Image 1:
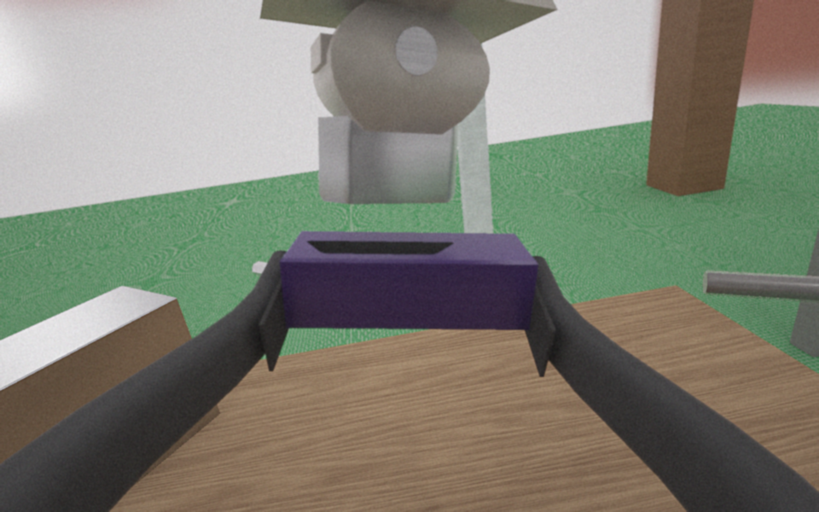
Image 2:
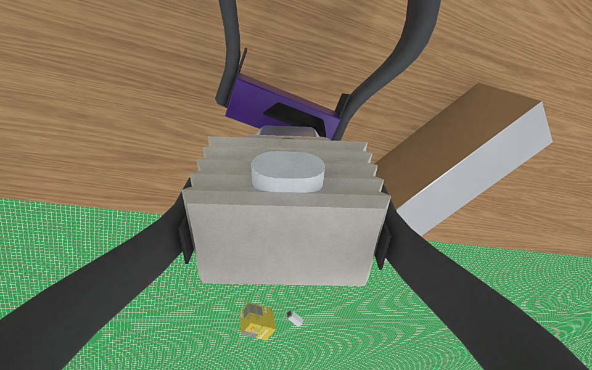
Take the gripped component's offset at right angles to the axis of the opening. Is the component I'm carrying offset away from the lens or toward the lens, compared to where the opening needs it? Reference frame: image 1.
It's offset away from the lens.
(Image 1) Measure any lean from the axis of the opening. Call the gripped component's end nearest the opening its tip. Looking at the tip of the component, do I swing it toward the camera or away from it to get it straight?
Away
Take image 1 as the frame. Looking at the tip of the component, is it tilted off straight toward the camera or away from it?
Toward
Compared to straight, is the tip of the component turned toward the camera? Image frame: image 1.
Yes
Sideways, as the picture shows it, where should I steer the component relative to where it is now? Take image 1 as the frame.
Further left
